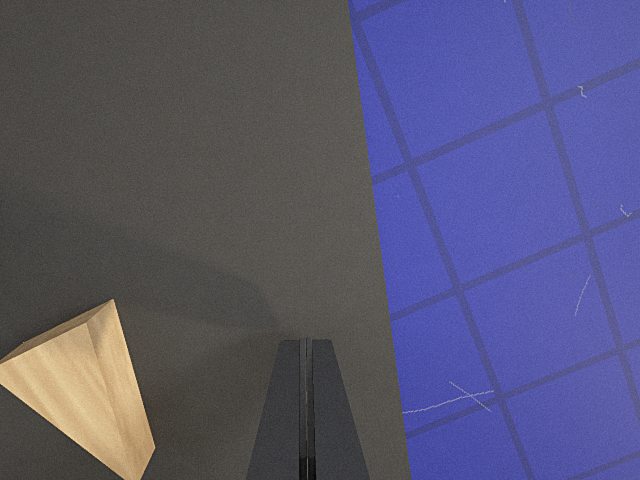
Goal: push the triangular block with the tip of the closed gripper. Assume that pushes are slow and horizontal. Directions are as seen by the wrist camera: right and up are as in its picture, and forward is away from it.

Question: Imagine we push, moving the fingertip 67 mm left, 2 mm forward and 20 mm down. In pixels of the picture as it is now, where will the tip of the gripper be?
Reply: (98, 411)

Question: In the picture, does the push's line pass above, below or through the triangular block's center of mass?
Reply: Below it

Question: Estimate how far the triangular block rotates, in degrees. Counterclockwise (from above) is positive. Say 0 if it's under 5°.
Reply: -39

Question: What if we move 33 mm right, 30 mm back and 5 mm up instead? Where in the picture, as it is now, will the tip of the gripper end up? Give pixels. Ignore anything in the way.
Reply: (434, 362)

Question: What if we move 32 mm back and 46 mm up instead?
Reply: (301, 194)

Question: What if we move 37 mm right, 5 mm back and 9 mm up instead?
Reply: (427, 323)

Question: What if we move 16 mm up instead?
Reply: (305, 299)
